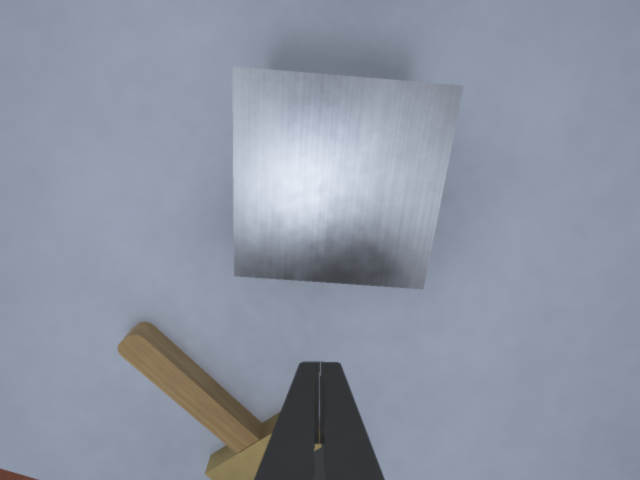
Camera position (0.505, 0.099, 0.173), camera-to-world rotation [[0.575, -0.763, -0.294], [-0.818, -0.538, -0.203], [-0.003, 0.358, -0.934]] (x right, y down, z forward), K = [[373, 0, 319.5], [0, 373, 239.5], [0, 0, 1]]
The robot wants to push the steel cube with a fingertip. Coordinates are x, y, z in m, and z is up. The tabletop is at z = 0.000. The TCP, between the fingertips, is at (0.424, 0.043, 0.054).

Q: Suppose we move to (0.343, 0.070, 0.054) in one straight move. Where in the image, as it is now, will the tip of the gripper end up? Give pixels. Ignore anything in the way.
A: (163, 458)

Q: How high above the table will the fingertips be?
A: 0.054 m

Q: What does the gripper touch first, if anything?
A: Nothing
